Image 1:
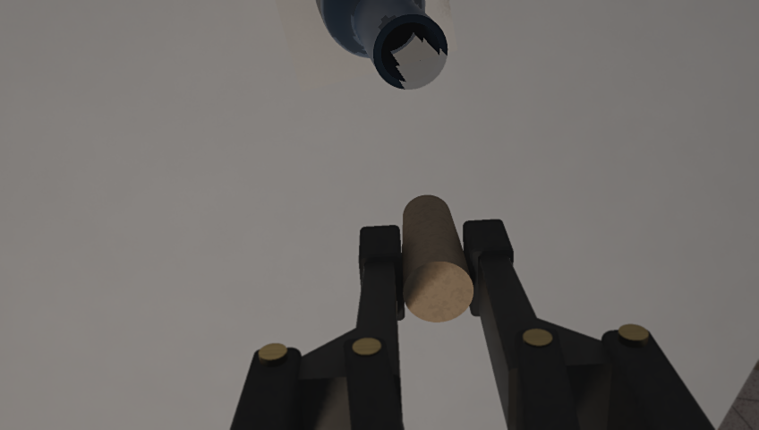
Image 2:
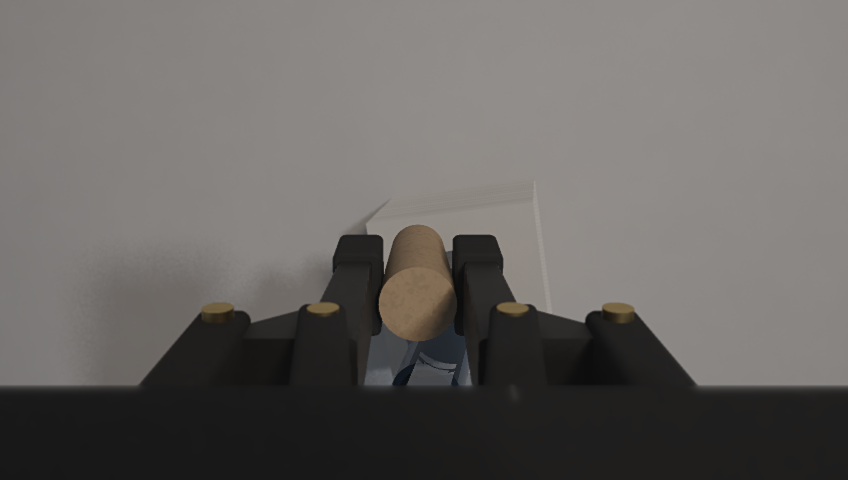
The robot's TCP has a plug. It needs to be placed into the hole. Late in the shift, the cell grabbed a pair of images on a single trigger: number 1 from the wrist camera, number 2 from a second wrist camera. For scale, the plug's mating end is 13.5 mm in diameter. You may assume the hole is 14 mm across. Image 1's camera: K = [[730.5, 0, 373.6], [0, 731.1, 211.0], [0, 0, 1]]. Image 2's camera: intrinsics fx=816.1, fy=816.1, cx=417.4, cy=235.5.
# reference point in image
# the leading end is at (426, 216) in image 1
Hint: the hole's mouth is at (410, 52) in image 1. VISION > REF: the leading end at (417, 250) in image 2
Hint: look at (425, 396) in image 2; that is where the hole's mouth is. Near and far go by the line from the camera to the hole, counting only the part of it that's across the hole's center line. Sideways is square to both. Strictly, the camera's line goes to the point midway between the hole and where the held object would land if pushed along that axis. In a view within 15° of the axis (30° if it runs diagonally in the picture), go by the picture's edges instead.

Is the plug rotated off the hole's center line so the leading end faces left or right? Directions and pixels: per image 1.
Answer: right

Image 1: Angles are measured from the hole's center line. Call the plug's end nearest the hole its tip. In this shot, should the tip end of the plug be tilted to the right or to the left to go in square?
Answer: It should be tilted to the left.

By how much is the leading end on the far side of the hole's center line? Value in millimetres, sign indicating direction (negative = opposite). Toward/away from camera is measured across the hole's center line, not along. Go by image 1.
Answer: 35.5

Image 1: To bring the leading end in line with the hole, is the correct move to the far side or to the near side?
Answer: near side

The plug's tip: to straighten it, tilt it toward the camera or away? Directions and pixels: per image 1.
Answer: Toward, by 6°.

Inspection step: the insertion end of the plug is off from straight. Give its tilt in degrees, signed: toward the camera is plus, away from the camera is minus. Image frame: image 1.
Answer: -6°

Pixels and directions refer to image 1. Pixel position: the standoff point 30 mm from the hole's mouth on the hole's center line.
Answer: (439, 89)

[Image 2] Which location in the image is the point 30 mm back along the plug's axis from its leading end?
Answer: (417, 293)

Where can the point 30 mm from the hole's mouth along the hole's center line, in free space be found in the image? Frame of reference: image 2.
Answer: (406, 454)

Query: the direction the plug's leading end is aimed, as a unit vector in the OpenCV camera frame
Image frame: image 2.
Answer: [0.00, -0.26, 0.97]

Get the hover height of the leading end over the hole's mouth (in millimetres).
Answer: 8.4 mm

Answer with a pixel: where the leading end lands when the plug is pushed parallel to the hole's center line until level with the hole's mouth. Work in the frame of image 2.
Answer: (423, 241)

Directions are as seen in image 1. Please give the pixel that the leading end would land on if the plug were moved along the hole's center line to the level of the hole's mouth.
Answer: (419, 202)
